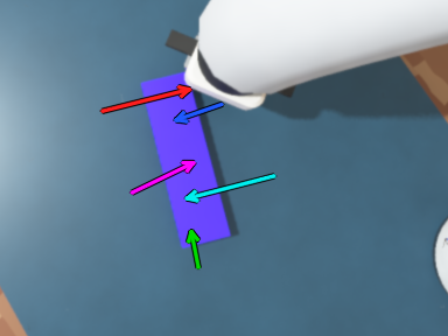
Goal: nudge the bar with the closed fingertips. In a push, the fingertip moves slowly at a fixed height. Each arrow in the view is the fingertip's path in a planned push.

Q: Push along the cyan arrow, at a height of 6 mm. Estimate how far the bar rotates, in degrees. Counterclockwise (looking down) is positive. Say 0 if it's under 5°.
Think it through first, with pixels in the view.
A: The push goes from (274, 176) to (187, 198).
In the view, it goes mostly left.
The center of mass is at (184, 157).
The push's line passes below the center of mass.
Pushing left, below the center of mass, turns it clockwise.
Answer: -32
